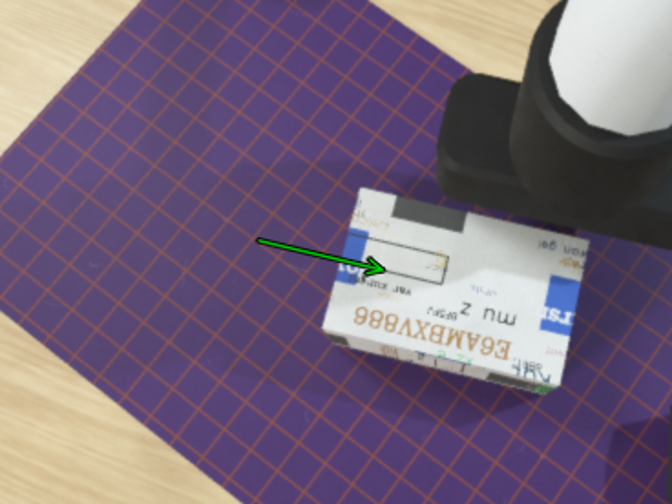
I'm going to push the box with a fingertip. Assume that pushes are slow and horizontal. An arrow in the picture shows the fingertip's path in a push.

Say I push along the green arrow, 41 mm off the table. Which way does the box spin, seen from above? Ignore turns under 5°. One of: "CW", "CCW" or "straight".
straight
